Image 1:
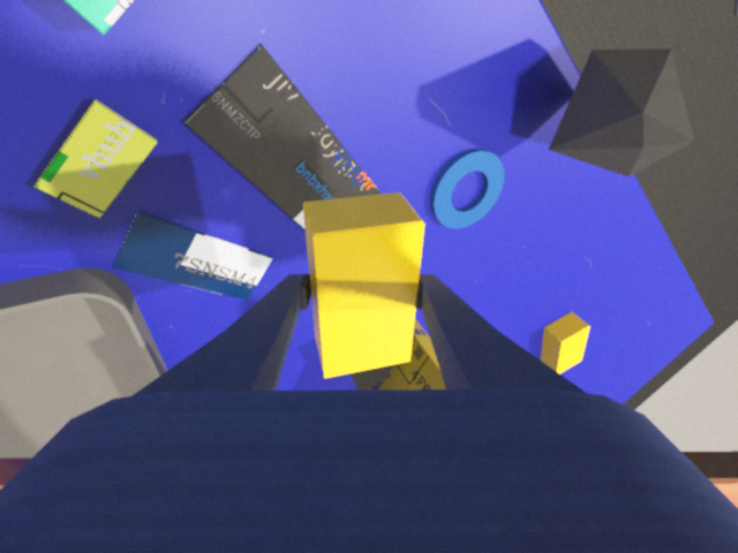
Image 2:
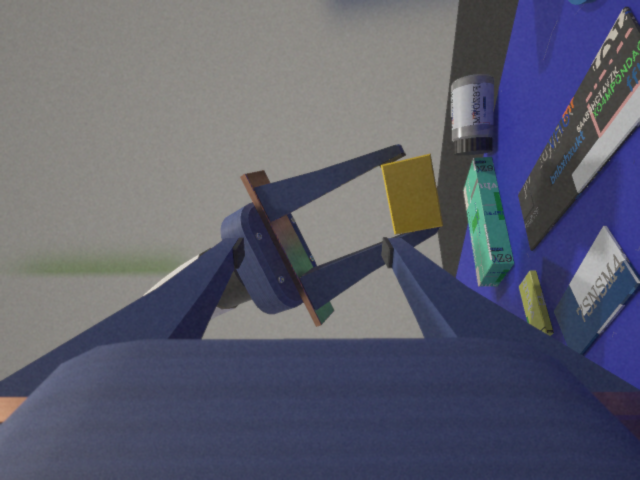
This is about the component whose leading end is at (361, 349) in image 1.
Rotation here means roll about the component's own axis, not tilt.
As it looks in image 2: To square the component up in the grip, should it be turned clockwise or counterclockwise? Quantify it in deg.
Counterclockwise, 14.1 degrees
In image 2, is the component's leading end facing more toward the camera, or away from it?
Toward
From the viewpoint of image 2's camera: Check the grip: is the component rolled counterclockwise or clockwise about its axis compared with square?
Clockwise
